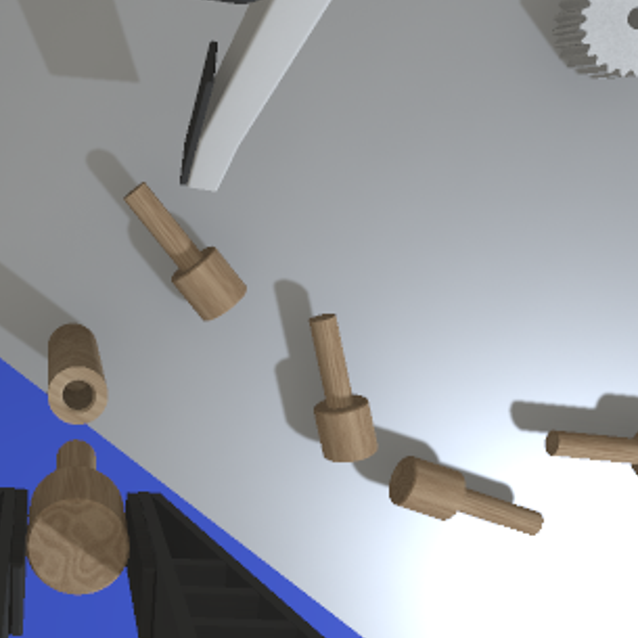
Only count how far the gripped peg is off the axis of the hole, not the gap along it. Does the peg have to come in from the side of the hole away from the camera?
No
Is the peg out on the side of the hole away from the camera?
No
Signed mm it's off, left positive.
2 mm
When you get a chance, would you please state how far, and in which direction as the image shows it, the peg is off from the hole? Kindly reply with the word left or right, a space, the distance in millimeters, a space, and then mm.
left 2 mm
